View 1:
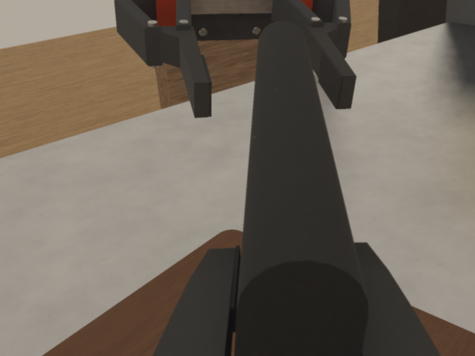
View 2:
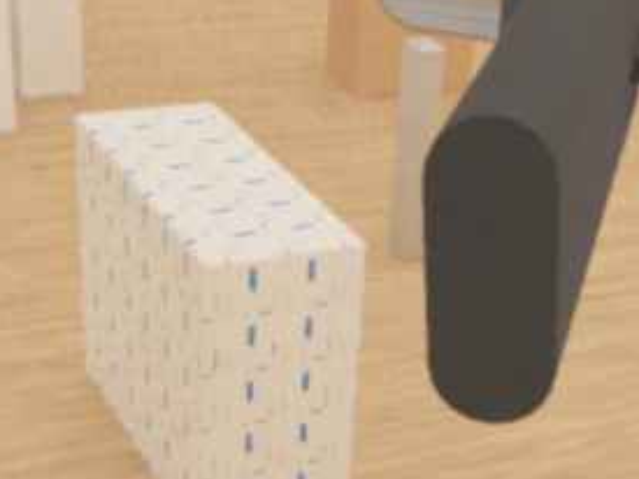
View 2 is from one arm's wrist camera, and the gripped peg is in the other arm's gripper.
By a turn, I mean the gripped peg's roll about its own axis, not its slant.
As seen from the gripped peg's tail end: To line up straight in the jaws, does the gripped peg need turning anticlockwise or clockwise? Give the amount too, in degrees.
anticlockwise, 7 deg
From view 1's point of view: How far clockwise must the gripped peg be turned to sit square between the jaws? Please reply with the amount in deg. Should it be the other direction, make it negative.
-7
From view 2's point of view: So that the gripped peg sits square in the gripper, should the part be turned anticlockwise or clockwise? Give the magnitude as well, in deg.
clockwise, 7 deg
